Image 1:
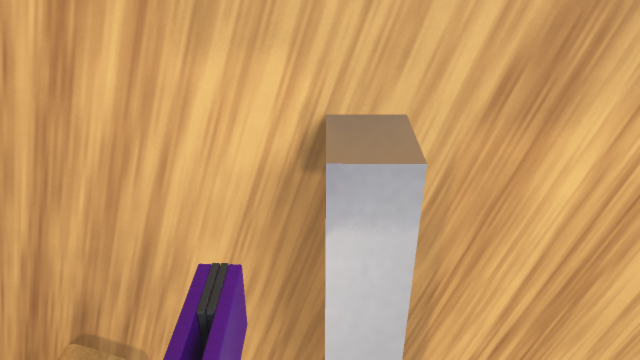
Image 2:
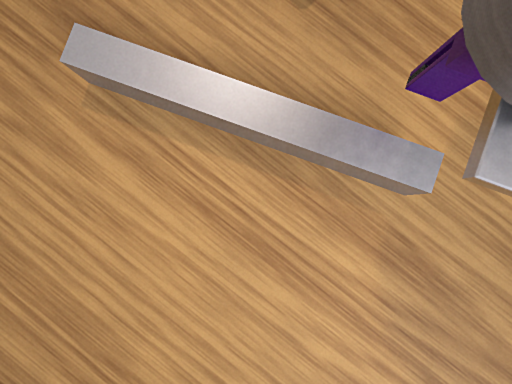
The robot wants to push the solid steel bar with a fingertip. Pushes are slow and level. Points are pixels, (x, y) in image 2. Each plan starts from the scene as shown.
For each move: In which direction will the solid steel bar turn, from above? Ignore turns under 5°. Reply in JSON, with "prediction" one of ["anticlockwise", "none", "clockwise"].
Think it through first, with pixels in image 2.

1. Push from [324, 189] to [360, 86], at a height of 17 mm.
Center of mass: [251, 115]
Looking along the push, its line passes 57 mm right of the center of mass.
Pushing on the right turns it counterclockwise.
Answer: {"prediction": "anticlockwise"}

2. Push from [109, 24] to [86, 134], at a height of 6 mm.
Center of mass: [251, 115]
Looking along the push, its line passes 102 mm right of the center of mass.
Pushing on the right turns it counterclockwise.
Answer: {"prediction": "anticlockwise"}
